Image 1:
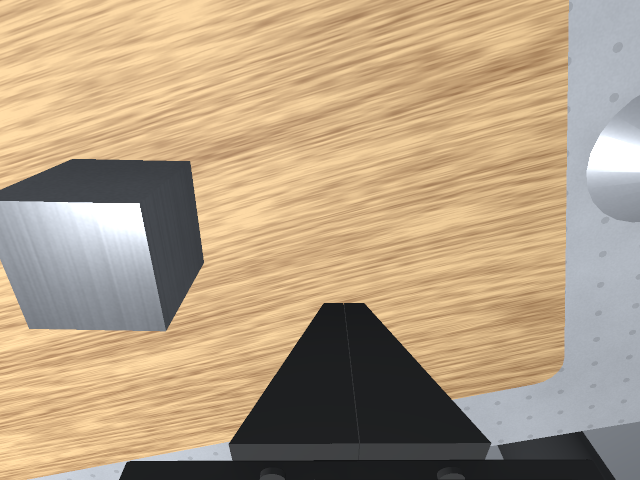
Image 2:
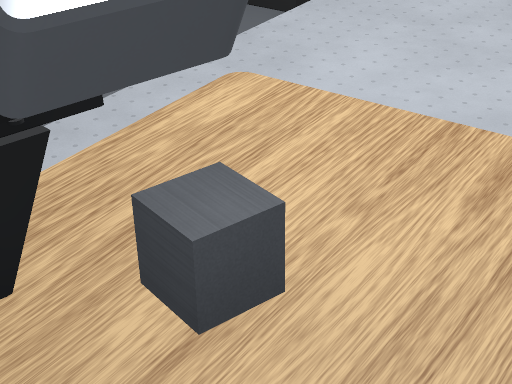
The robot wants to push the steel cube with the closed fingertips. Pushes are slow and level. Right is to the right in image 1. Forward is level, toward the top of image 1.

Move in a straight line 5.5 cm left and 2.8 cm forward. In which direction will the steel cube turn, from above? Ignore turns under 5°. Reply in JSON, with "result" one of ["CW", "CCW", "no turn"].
{"result": "no turn"}

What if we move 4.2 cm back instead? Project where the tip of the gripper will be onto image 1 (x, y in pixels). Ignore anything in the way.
[340, 394]

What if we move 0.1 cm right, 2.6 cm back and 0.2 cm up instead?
[343, 370]

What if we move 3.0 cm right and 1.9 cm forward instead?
[436, 263]
